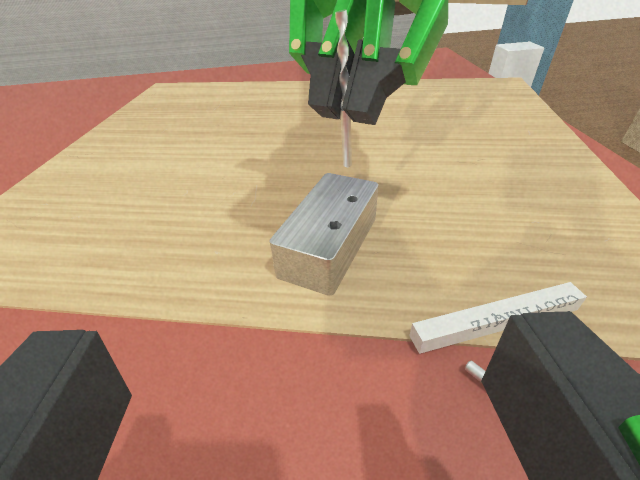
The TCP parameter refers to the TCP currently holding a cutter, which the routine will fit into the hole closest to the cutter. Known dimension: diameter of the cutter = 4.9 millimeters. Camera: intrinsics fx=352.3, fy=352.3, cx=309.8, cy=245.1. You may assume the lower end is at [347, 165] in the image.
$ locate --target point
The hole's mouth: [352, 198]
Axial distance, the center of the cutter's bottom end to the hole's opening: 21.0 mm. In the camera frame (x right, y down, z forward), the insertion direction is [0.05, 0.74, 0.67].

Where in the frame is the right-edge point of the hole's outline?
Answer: [357, 198]

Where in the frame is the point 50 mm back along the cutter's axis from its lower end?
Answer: [343, 67]

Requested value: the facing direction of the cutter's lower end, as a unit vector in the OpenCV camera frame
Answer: [0.11, 0.68, 0.72]

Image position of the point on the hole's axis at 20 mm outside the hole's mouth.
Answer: [353, 167]

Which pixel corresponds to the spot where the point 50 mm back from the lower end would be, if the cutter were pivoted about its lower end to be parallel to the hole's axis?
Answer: [349, 63]

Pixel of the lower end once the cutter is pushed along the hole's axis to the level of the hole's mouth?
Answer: [347, 197]

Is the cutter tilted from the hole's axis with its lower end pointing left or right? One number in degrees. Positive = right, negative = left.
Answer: 3

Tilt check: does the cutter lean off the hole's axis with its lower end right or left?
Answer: right

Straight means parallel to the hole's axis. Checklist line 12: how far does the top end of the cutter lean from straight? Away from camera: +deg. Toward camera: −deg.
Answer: -5°

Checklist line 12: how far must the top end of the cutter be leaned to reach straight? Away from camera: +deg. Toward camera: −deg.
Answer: 5°

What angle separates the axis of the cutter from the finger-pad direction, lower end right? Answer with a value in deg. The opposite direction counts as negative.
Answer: 2
